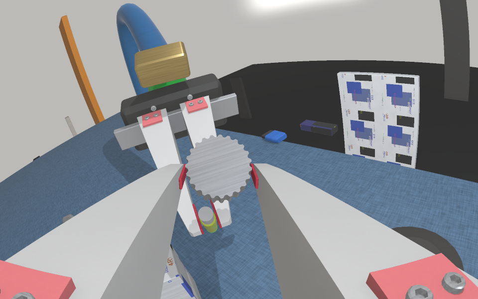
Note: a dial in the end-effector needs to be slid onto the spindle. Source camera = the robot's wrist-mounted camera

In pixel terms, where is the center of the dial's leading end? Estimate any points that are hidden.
x=218, y=172
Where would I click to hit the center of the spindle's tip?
x=205, y=213
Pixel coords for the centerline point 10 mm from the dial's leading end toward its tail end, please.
x=218, y=167
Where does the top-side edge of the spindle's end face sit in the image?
x=205, y=206
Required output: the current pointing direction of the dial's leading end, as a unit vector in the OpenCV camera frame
[-0.07, 0.35, 0.93]
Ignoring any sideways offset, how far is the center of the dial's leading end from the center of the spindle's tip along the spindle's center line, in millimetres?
Can't tell exactly when looking along the axis: roughly 0 to 8 mm. A look from the side would settle it.
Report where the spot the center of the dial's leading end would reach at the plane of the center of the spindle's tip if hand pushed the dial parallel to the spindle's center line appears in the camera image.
x=218, y=173
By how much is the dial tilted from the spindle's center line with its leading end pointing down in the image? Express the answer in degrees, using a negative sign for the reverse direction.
0
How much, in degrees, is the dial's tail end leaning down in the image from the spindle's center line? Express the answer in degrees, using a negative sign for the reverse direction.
0
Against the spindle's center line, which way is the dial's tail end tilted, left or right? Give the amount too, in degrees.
0°
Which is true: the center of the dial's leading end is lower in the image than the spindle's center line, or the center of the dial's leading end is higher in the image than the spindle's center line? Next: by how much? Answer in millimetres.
22.4 mm higher
